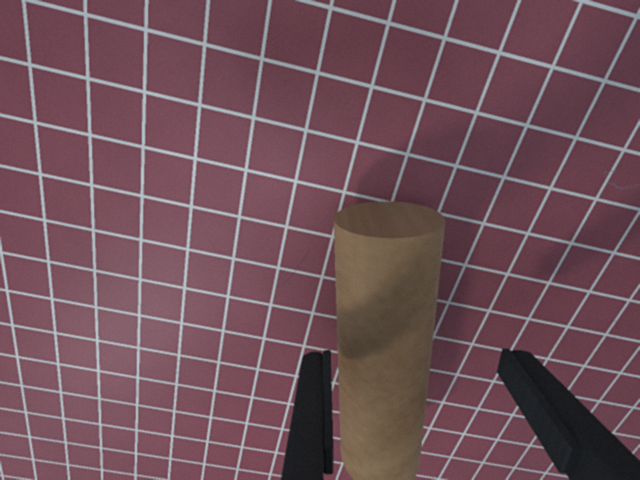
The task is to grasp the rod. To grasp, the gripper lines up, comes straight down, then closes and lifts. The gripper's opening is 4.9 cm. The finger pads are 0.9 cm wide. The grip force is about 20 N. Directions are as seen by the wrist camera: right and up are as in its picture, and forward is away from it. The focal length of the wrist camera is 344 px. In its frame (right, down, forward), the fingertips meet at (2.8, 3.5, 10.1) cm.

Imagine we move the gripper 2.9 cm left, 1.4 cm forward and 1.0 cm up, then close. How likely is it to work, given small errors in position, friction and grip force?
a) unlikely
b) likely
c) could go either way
a
